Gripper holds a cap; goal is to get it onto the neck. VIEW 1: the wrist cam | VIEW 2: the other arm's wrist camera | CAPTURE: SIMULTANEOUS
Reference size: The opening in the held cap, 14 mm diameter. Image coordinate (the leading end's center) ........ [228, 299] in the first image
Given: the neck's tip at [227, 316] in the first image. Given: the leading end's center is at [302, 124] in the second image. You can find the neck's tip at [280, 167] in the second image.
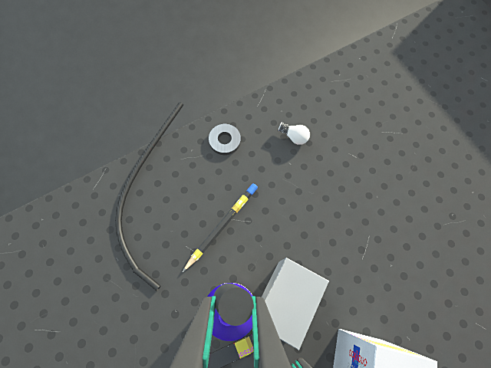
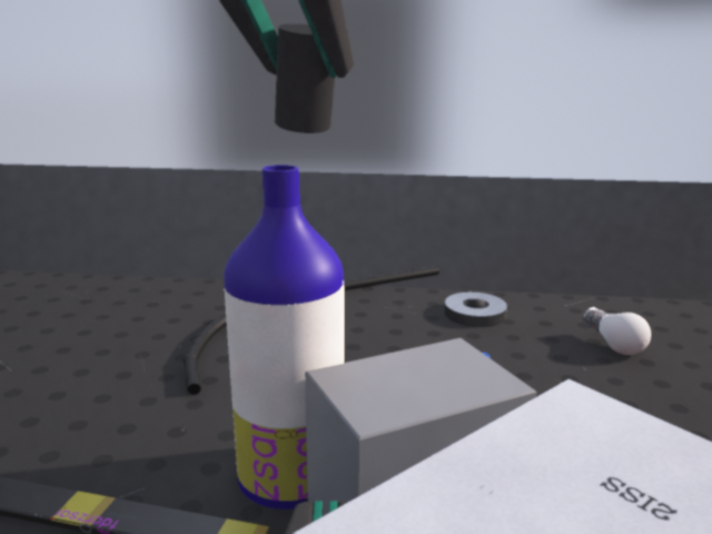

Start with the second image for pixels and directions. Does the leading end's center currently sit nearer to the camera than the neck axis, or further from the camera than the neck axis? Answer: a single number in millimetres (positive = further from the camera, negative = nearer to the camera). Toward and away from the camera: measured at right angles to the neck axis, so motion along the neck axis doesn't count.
7.7

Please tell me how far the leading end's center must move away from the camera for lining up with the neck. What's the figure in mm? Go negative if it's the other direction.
-7.7

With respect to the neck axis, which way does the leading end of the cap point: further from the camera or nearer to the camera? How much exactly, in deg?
further, 10 degrees

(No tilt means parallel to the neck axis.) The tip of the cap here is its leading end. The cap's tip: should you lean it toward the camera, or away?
toward

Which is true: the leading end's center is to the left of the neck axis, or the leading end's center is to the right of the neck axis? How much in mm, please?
right, 7.7 mm

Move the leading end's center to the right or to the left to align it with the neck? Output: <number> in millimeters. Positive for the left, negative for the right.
7.7

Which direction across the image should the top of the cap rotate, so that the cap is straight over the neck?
Left

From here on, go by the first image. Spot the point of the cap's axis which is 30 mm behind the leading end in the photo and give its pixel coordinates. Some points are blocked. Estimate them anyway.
[236, 306]

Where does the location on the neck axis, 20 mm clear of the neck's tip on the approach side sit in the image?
[226, 319]

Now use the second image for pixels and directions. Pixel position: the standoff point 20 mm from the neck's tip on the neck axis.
[278, 105]

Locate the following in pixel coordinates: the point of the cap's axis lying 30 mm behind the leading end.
[308, 29]

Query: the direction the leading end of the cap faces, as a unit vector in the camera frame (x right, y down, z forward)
[-0.11, 0.86, 0.50]

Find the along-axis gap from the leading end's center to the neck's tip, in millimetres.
12.9 mm

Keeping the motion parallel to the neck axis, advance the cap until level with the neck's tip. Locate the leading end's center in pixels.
[303, 163]

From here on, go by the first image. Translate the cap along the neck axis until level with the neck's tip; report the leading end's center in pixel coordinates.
[229, 298]
